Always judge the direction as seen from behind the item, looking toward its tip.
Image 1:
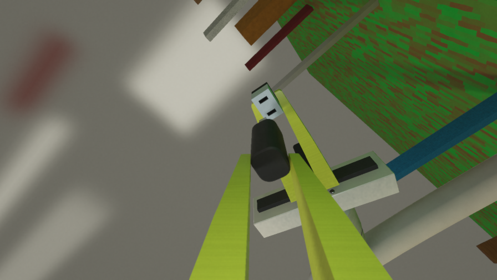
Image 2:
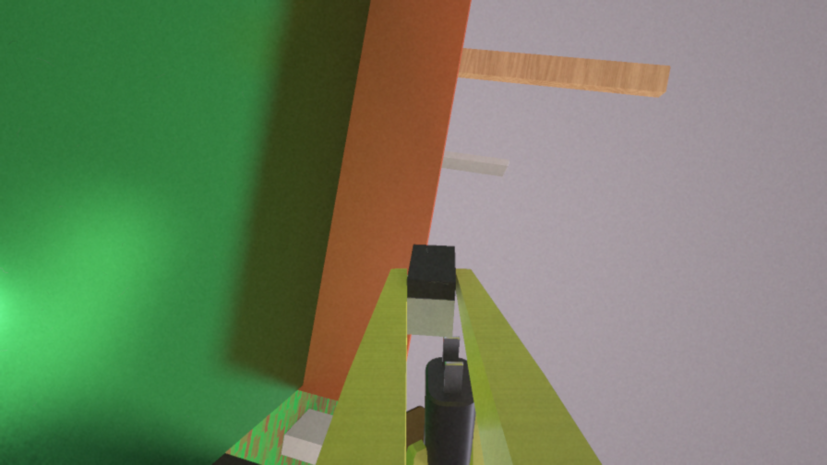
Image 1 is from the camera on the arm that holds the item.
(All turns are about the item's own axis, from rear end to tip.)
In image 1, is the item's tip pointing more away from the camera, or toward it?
away
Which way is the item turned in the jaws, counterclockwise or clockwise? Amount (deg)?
29° counterclockwise
